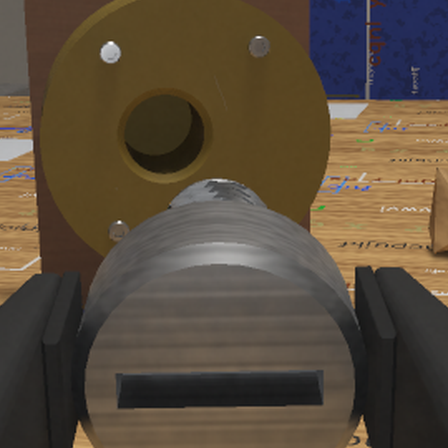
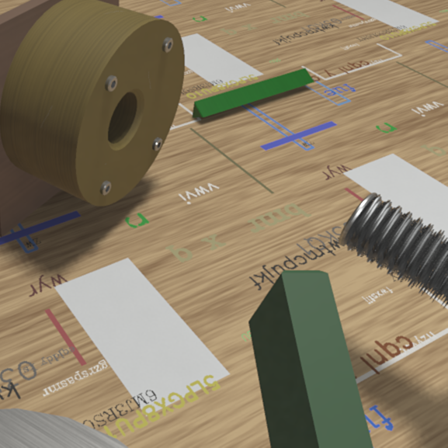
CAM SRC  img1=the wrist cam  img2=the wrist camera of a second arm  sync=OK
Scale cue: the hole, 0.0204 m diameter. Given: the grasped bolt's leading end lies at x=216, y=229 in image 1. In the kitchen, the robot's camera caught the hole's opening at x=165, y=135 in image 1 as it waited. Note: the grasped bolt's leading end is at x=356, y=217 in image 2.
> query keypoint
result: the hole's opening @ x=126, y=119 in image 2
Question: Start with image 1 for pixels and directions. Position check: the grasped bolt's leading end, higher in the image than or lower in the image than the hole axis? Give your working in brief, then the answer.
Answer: Leading end at x=216, y=229, hole at x=165, y=135
Gap along the axis ≈ 84.3 mm
Pushed straight in, it lands at x=167, y=146
Its miss has a component of 11.1 px down in the image
Scale that way ≈ 3.92 px/mm
Offset = 11.1 / 3.92 = 2.8 mm
Answer: Lower
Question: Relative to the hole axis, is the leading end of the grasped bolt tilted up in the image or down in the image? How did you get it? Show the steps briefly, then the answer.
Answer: Leading end at x=216, y=229
50 mm back along its center line: x=219, y=356
If it were straight, that would be at x=271, y=321
The difference has a component of 34.4 px down in the image
At about 7.11 px/mm, that's 34.4 / 7.11 = 4.8 mm
Its tail end leans asin(4.8 / 50) = 6° that way, so its leading end points up in the image
Answer: Up
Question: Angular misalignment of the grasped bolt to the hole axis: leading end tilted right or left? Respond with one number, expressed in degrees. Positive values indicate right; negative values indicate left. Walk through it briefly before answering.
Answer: Leading end at x=216, y=229
50 mm back along its center line: x=219, y=356
If it were straight, that would be at x=271, y=321
The difference has a component of 51.1 px left
At about 7.42 px/mm, that's 51.1 / 7.42 = 6.9 mm
Its tail end leans asin(6.9 / 50) = 8° that way, so its leading end points right
Answer: 8
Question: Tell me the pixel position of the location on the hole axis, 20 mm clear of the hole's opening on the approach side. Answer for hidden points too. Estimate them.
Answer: x=173, y=149
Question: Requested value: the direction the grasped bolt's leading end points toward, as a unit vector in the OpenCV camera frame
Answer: [0.01, -0.31, 0.95]
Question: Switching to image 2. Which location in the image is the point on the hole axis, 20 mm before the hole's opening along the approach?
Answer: x=173, y=138
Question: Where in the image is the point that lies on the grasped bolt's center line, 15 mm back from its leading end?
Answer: x=402, y=245
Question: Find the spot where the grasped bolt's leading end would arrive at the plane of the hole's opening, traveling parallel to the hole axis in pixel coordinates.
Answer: x=126, y=125
